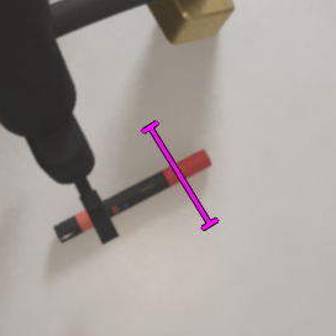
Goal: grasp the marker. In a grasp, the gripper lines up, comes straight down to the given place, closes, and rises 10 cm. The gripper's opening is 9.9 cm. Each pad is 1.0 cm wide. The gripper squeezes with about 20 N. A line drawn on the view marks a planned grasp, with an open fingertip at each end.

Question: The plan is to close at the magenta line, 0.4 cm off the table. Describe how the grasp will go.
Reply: It's held firmly, and lifts cleanly.
